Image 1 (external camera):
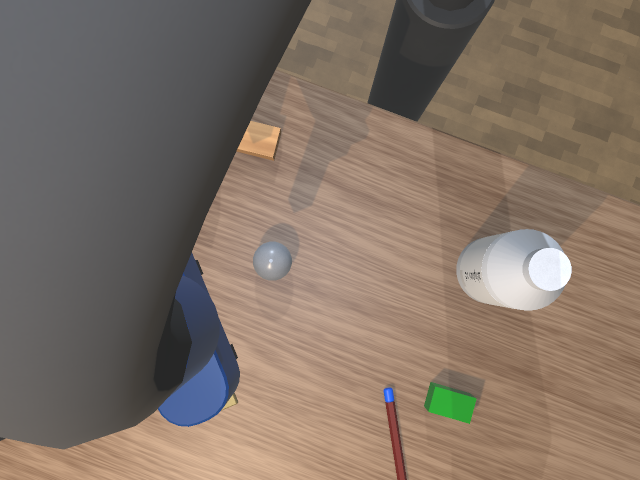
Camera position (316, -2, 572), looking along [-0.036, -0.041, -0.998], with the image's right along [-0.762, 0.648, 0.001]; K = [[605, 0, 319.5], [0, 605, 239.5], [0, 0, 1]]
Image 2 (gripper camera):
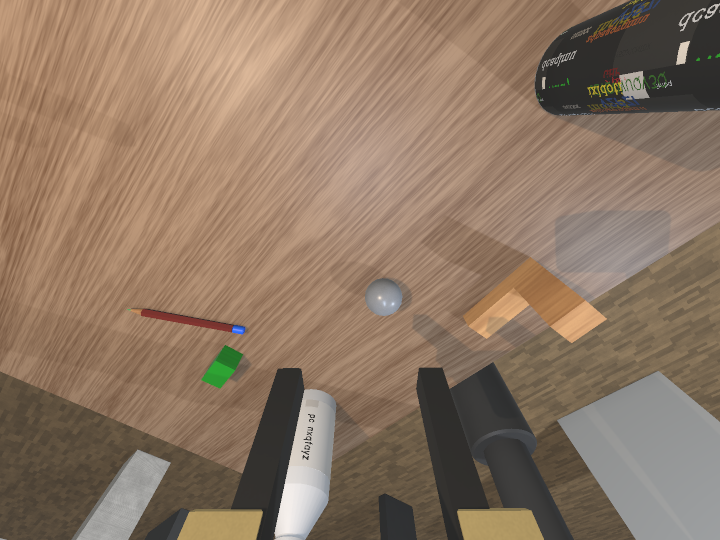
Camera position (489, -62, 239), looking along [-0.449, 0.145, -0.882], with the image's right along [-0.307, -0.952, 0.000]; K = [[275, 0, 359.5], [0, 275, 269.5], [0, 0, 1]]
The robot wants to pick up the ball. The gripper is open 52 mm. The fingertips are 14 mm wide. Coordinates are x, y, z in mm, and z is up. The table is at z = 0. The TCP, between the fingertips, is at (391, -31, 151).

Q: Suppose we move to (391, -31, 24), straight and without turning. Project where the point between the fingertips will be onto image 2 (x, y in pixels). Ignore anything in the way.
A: (360, 257)

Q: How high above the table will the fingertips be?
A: 24 mm

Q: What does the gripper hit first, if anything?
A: Nothing

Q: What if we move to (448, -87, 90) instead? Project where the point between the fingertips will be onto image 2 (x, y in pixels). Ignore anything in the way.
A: (427, 189)

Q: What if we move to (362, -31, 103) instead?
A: (373, 346)
